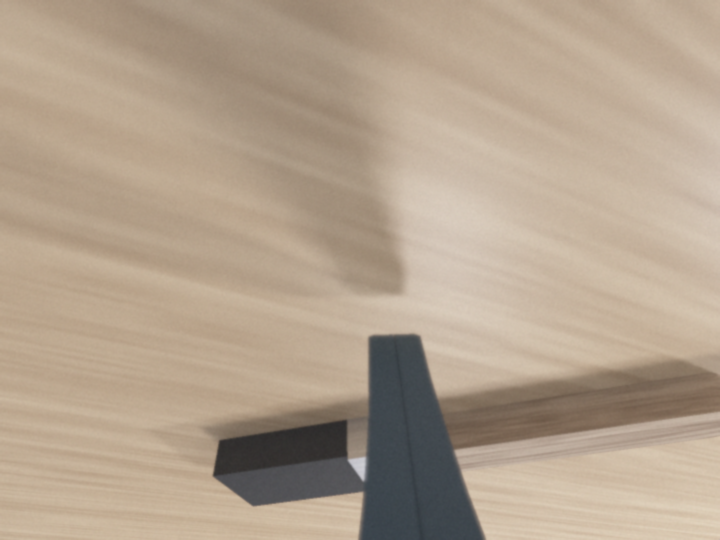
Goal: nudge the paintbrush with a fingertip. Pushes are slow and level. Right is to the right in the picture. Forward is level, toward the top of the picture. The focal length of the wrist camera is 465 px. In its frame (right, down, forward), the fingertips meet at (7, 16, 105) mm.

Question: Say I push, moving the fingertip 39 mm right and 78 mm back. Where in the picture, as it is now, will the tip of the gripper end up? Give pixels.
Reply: (495, 469)

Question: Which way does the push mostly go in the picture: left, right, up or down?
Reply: down

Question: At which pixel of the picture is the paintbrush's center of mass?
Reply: (436, 446)

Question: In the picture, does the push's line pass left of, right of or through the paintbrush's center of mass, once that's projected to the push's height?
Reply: Right of it

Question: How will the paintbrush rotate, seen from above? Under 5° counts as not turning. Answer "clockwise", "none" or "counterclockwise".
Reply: clockwise

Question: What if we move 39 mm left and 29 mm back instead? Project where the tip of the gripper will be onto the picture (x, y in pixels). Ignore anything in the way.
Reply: (243, 408)

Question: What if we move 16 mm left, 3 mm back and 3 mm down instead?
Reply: (324, 339)

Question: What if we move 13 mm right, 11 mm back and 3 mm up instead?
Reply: (446, 375)
